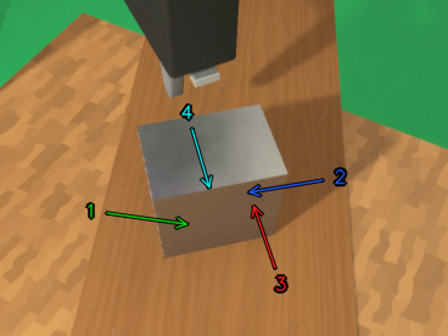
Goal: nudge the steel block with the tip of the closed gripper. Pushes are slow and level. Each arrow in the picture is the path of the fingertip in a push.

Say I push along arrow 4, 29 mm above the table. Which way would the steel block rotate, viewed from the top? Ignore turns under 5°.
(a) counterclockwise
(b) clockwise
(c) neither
c
